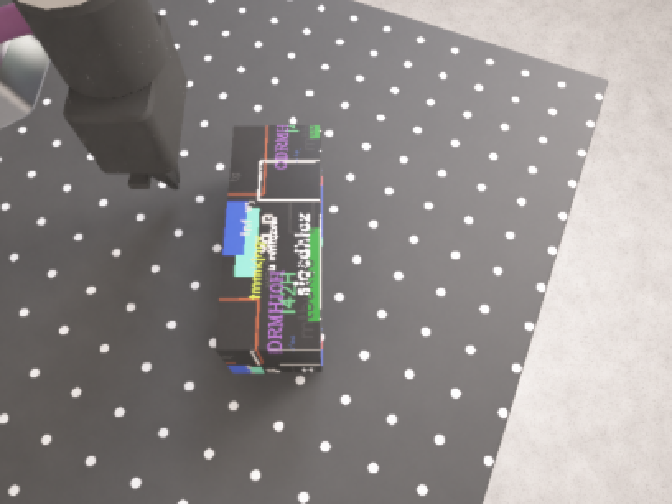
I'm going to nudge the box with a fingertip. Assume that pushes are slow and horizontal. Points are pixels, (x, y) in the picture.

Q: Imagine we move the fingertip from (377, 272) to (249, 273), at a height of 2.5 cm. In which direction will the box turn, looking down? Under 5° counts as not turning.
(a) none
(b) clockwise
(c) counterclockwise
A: b
